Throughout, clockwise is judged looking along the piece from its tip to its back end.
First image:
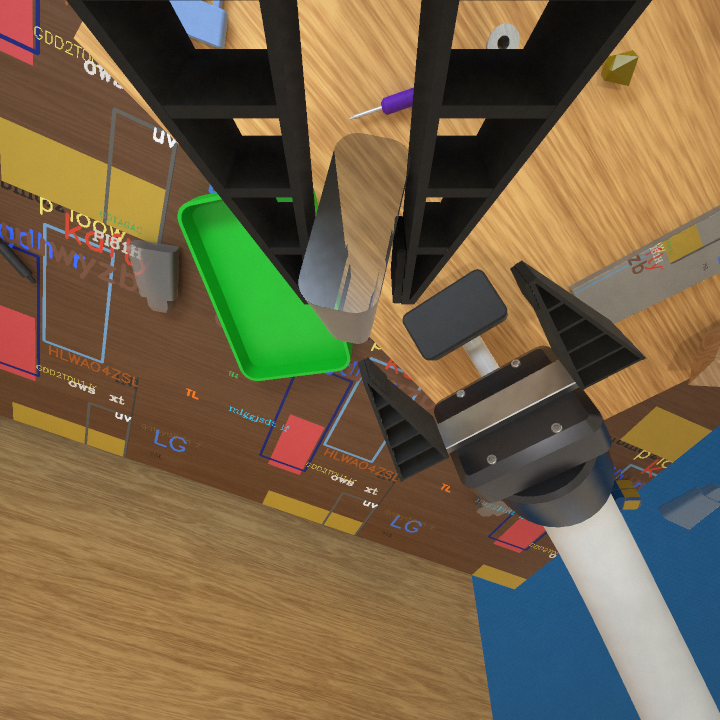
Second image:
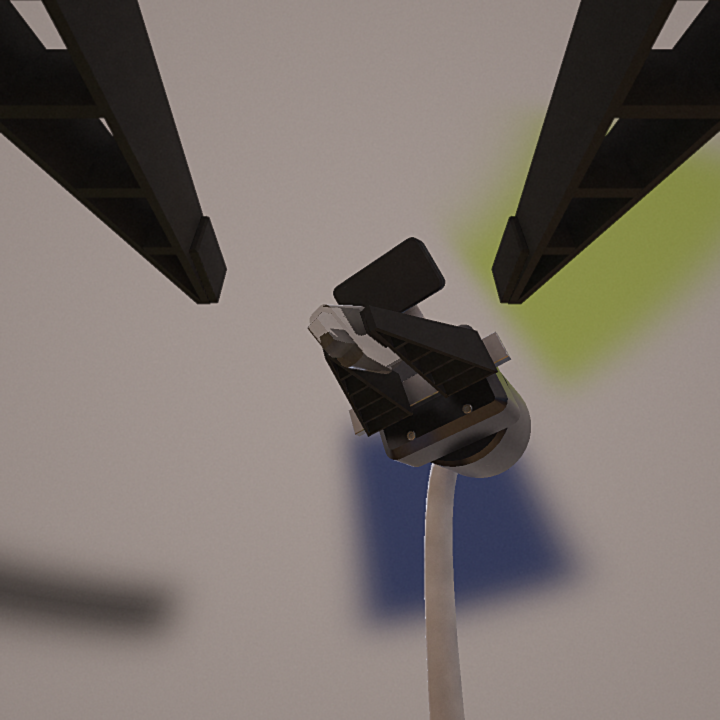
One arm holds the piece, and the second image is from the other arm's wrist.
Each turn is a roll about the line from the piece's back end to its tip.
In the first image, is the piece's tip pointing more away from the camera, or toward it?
away

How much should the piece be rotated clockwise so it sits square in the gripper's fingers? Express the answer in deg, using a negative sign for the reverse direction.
13

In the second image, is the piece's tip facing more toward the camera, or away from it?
toward
